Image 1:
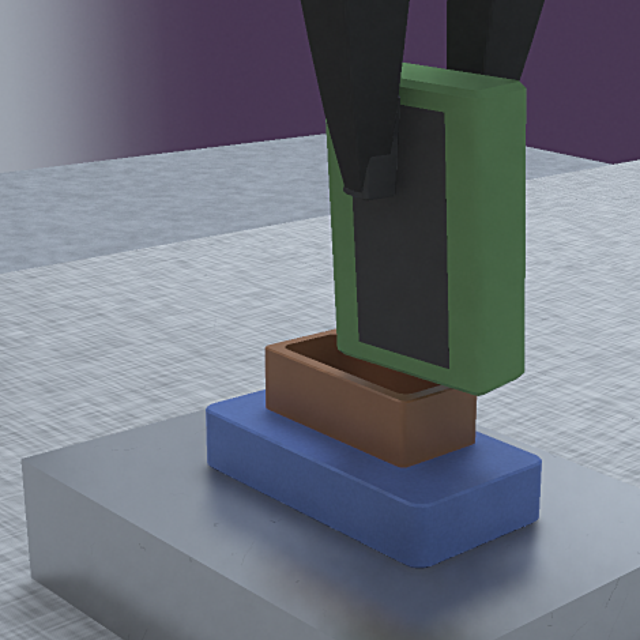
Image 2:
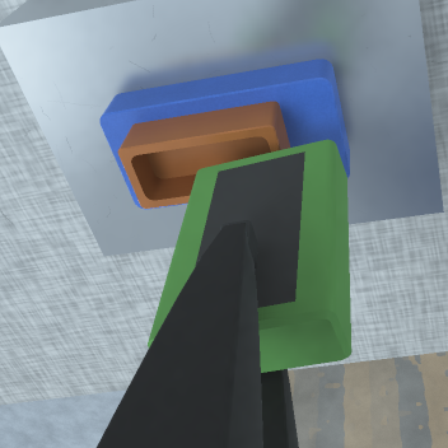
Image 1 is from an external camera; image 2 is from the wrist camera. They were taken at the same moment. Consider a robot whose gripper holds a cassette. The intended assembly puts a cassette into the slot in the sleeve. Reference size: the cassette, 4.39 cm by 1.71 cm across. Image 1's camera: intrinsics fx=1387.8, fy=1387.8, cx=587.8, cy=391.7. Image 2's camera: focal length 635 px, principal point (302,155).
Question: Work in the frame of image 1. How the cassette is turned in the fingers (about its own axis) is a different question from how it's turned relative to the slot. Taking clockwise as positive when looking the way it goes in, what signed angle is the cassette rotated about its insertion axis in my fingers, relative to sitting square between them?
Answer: -5°
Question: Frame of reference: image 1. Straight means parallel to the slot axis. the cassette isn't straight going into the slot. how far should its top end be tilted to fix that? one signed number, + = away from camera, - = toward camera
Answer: +2°
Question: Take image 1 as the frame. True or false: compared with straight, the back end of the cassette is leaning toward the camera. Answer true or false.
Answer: true
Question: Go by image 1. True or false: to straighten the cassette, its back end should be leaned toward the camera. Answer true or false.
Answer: false
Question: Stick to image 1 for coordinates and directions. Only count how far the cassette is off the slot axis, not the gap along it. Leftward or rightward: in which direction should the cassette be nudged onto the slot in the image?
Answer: Leftward
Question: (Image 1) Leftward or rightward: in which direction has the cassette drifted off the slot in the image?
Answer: Rightward
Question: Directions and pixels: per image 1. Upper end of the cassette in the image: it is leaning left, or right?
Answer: left
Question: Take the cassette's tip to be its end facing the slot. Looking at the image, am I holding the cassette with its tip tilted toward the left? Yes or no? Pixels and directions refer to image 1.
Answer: No
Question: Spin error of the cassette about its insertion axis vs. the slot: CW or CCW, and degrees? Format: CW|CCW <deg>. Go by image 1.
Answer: CCW 5
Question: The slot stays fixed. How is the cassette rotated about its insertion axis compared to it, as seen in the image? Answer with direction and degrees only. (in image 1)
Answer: counterclockwise 5 degrees
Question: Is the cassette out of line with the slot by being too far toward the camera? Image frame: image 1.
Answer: Yes
